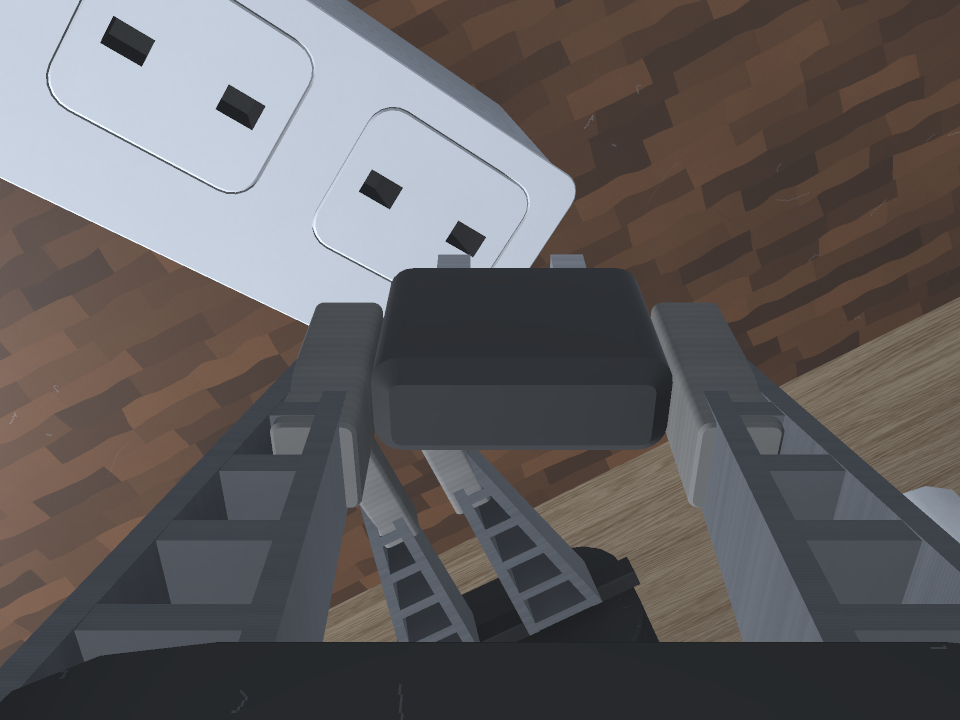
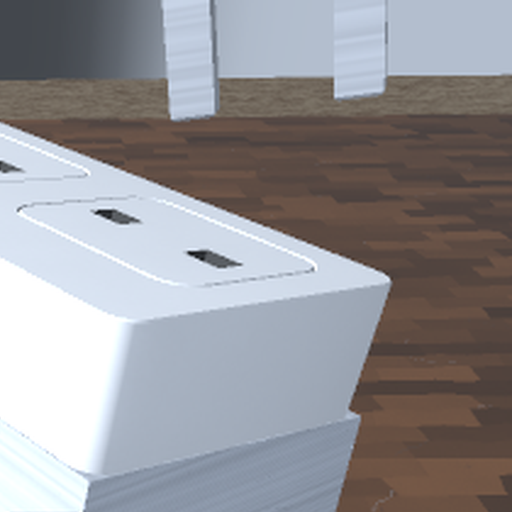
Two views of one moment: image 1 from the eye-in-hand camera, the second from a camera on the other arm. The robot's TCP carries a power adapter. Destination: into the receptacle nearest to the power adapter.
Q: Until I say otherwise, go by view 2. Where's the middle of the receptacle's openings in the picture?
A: (162, 236)
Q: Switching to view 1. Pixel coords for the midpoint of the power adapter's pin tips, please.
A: (510, 262)
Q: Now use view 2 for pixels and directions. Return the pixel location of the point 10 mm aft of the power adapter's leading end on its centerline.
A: (273, 28)
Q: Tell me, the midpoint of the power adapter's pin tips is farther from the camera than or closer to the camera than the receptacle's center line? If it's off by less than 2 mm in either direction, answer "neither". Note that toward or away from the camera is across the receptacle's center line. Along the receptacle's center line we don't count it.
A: closer
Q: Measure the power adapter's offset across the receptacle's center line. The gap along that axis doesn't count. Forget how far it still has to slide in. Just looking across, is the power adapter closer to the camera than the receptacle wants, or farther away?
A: closer
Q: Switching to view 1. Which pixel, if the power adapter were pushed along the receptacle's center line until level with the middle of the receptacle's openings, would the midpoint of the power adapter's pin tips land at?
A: (479, 230)
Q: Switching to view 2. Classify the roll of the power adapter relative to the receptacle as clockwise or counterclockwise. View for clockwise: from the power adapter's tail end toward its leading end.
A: counterclockwise
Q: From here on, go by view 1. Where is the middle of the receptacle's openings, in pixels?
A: (424, 215)
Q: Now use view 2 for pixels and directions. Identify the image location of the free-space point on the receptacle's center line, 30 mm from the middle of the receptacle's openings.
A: (209, 25)
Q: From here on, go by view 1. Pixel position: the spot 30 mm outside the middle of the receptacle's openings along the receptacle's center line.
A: (461, 259)
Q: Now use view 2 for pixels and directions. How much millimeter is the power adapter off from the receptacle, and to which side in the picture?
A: 11.5 mm to the right
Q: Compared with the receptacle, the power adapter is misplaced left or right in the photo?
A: Right
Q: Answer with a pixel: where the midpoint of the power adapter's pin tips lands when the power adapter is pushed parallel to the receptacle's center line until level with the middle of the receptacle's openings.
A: (234, 260)
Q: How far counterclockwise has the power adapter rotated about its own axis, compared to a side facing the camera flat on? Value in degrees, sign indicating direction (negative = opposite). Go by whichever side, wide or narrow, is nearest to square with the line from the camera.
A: -8
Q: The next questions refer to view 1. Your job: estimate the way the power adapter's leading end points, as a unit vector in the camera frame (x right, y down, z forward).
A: [0.00, -0.50, 0.87]
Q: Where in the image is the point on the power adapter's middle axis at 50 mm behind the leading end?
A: (520, 397)
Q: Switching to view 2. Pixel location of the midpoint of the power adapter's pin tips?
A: (275, 106)
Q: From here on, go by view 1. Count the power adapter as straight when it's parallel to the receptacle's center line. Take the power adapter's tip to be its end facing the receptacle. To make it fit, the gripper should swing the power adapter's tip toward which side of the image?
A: Left
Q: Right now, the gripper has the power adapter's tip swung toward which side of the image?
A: Right
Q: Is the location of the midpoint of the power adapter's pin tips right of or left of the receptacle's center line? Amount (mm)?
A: right, 12.1 mm
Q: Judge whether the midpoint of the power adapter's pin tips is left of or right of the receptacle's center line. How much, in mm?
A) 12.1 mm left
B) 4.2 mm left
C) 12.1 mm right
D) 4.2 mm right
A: C
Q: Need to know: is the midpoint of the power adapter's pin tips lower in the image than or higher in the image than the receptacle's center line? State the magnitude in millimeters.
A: lower, 4.6 mm
